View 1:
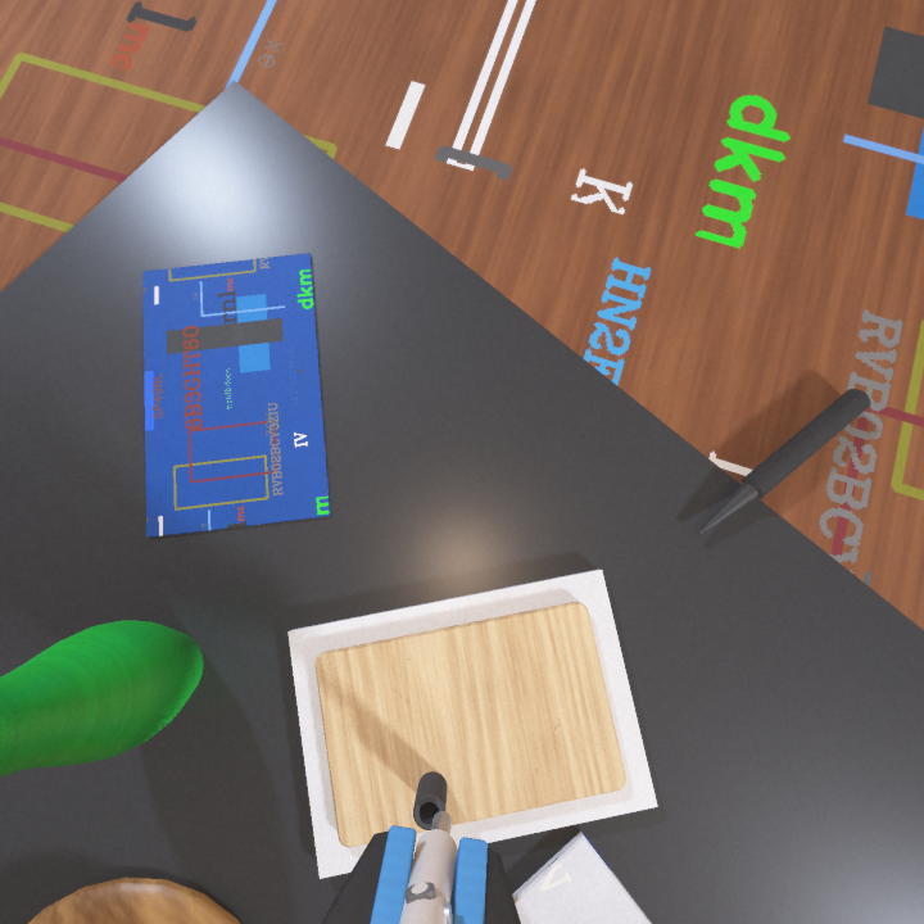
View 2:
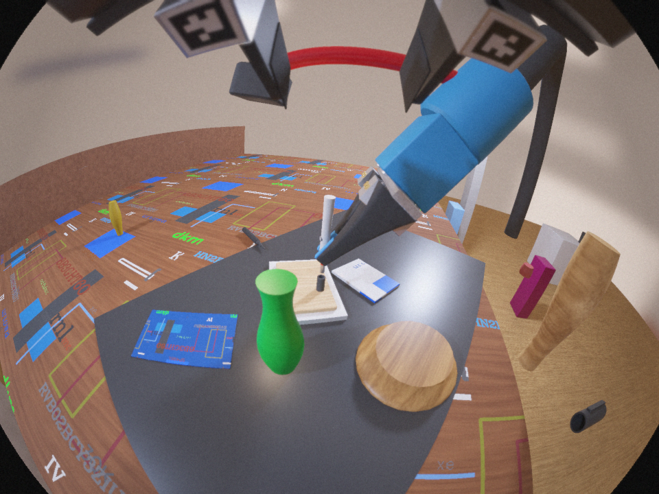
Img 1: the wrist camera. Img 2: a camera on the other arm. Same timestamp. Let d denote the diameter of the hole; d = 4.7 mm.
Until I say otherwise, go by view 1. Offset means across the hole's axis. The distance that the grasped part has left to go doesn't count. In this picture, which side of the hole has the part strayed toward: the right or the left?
It has strayed toward the right.
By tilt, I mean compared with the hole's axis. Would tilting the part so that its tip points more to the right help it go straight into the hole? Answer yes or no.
no
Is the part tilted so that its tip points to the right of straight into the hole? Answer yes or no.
yes
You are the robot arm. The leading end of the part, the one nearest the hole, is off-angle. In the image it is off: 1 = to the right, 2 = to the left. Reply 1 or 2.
1
